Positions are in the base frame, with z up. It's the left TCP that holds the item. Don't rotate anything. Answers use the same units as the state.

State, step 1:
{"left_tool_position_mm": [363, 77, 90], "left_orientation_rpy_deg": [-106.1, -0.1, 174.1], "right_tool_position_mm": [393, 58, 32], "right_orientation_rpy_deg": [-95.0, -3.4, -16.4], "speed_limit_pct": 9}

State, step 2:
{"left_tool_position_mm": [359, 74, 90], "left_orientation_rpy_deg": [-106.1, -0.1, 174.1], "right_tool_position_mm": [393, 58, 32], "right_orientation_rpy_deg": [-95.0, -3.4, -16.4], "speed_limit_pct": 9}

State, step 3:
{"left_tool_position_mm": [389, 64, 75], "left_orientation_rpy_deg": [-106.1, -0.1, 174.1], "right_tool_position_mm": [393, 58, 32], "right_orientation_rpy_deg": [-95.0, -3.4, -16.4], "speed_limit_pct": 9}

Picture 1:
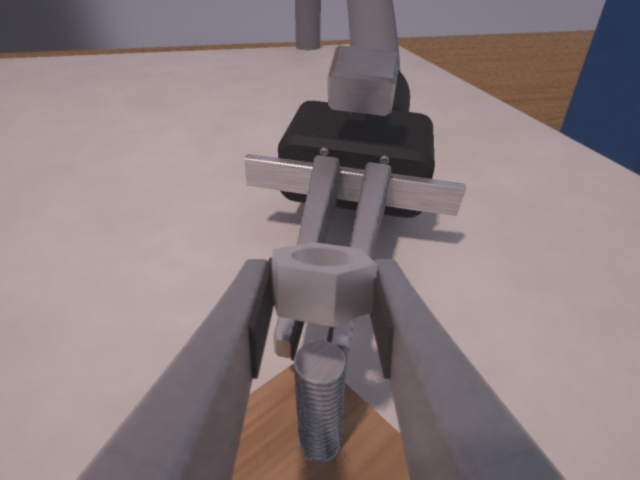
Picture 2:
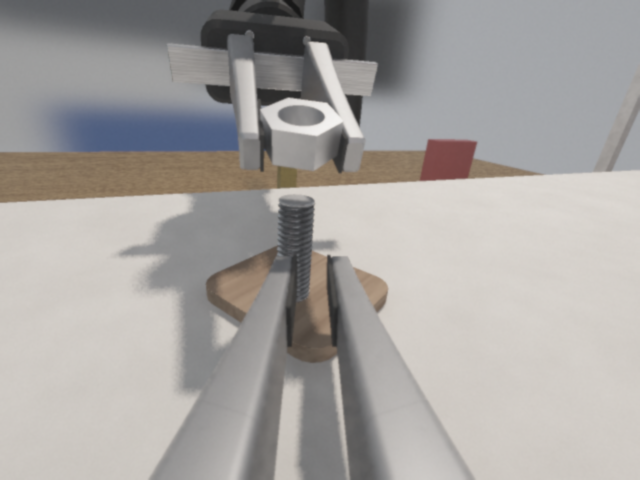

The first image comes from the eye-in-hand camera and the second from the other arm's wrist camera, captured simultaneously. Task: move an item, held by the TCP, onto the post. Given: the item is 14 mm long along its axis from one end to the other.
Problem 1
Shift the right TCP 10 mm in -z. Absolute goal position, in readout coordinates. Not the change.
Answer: [393, 58, 22]
